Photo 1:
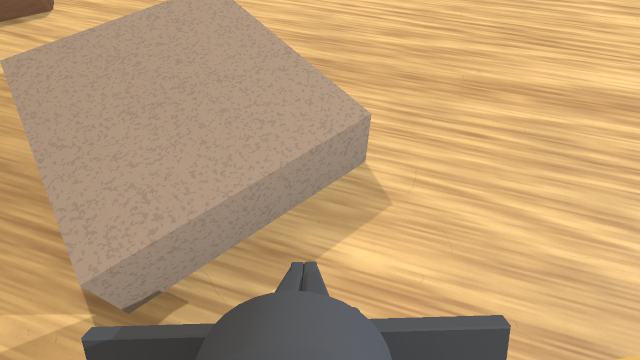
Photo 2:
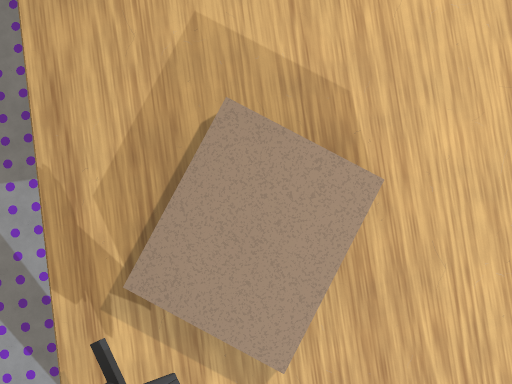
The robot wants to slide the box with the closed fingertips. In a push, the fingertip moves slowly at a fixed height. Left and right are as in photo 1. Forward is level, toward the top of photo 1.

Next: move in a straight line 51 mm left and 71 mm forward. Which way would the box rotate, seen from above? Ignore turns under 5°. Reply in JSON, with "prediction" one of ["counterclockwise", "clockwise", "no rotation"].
{"prediction": "no rotation"}

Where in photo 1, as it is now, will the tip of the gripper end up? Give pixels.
[218, 151]

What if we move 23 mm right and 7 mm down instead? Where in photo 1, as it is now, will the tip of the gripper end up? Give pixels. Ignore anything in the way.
[354, 275]

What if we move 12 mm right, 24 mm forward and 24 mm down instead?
[330, 244]

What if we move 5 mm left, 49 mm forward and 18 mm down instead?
[299, 200]
